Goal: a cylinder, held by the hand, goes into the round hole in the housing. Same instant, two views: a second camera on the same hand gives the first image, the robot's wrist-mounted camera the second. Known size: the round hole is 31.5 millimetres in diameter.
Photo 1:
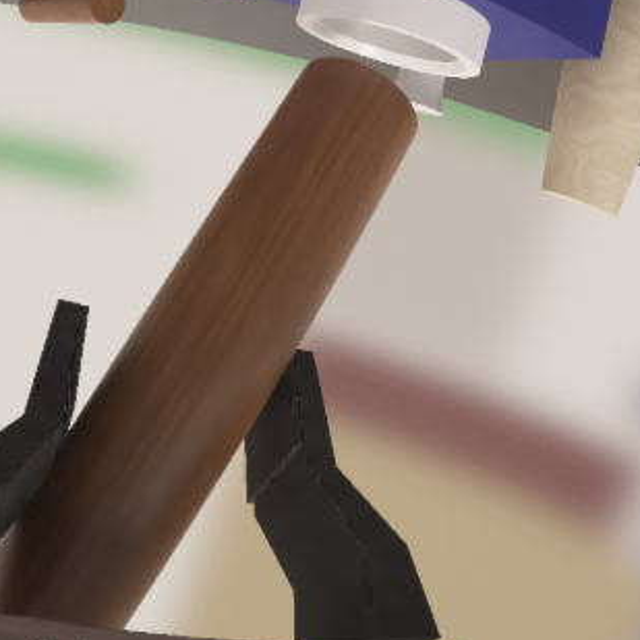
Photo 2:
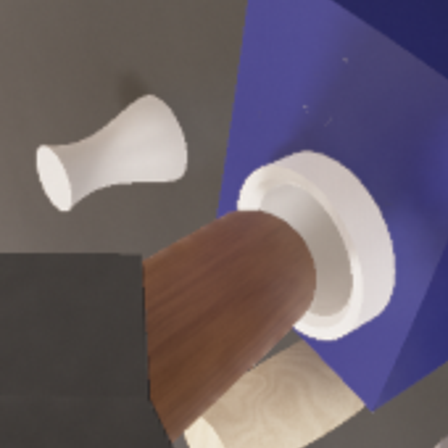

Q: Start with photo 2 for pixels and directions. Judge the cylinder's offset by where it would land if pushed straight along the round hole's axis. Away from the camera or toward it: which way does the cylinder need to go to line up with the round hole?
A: away

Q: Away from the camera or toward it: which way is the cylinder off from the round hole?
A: toward

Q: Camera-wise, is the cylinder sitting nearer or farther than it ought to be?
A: nearer

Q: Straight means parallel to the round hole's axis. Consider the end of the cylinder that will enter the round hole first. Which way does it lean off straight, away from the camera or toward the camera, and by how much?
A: Away from the camera, 31°

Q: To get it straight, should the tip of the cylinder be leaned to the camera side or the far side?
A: Lean it 31° to the camera side.
